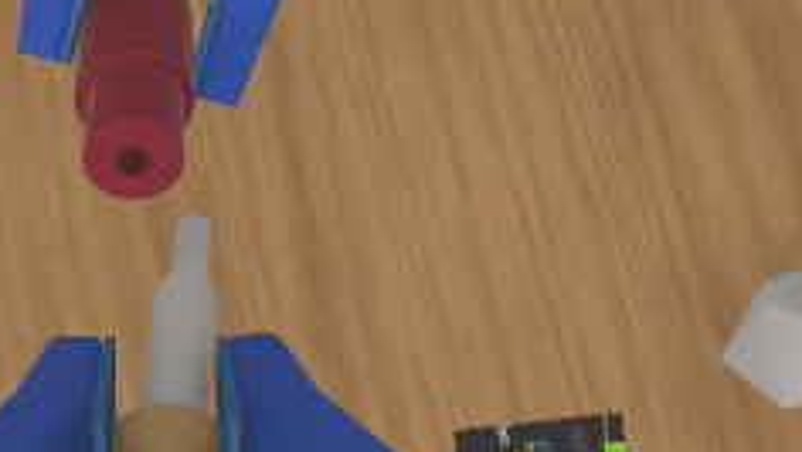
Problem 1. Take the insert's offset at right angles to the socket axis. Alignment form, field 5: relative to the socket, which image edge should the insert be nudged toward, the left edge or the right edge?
Left edge
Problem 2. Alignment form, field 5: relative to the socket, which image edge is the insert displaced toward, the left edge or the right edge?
Right edge
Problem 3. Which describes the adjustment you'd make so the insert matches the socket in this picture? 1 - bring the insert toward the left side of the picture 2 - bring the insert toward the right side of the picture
1
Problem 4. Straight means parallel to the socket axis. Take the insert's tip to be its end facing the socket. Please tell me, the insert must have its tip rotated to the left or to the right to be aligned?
To the left.
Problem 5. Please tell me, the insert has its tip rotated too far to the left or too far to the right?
Too far to the right.
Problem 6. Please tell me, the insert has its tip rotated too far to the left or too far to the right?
Too far to the right.
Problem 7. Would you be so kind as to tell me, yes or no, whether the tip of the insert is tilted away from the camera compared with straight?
Yes
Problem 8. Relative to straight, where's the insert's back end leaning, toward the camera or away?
It's leaning toward the camera.
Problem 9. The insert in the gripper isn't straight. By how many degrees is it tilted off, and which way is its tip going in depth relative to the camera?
3°, tip away from the camera
